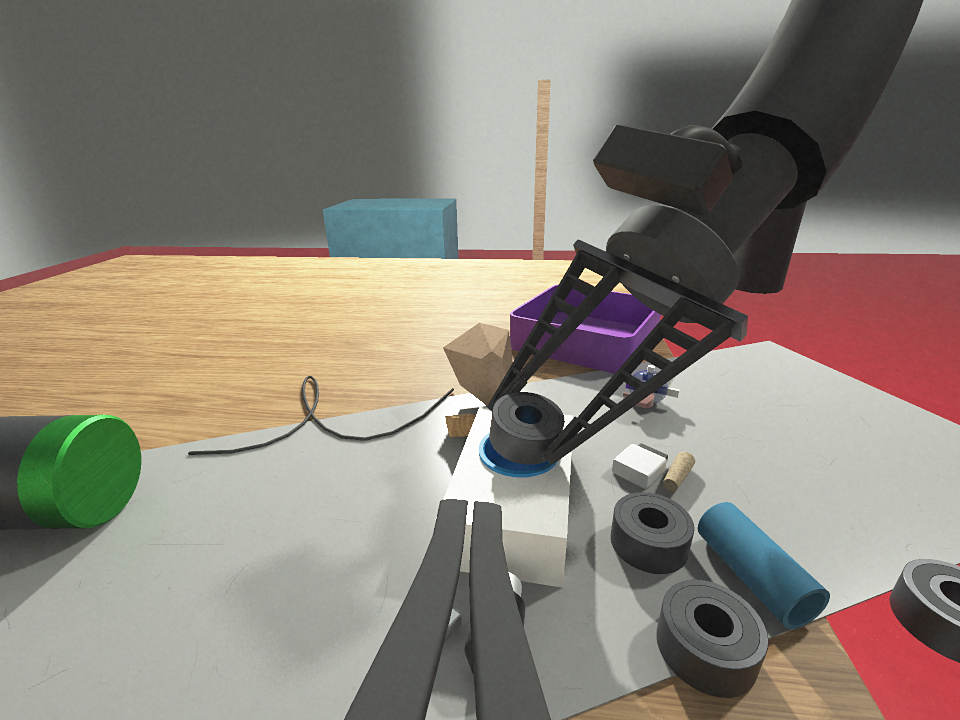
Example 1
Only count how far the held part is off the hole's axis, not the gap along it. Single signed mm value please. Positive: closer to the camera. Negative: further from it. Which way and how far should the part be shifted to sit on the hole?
-3
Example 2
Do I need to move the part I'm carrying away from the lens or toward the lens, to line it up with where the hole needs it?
I need to move it away from the lens.
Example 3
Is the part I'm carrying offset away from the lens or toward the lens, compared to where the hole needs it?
It's offset toward the lens.
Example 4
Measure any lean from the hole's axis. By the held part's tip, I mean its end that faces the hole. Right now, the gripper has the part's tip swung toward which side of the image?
Left
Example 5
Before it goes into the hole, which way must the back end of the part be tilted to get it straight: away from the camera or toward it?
The back end must be tilted 9° away from the camera.
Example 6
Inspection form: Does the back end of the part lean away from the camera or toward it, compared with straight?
The back end leans 9° toward the camera.
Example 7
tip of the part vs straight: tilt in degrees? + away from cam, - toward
+9°
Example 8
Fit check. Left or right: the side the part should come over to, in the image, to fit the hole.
Left
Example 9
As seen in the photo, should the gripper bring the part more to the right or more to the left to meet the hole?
It should bring it more to the left.
